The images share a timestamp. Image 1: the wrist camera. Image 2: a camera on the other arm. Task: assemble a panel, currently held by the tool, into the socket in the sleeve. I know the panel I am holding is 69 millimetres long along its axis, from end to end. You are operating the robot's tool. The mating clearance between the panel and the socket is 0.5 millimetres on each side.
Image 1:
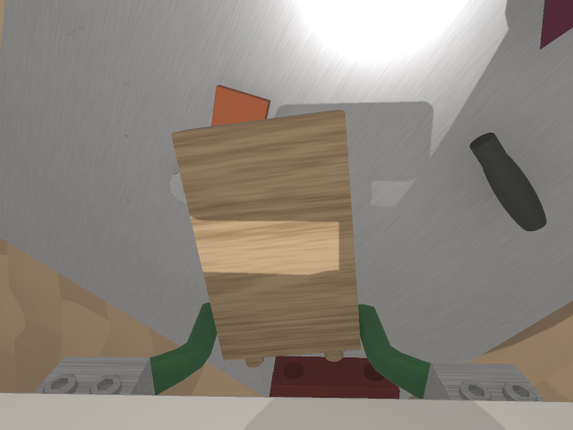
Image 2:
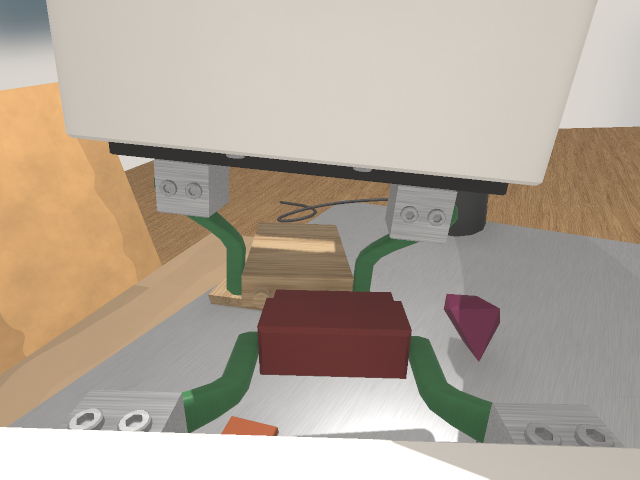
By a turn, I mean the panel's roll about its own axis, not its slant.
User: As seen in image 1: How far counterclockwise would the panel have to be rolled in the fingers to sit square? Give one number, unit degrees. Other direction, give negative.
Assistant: 2
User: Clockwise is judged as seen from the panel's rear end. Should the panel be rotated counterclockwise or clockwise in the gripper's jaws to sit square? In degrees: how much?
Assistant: 2° counterclockwise
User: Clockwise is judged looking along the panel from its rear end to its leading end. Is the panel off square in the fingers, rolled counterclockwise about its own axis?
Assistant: no
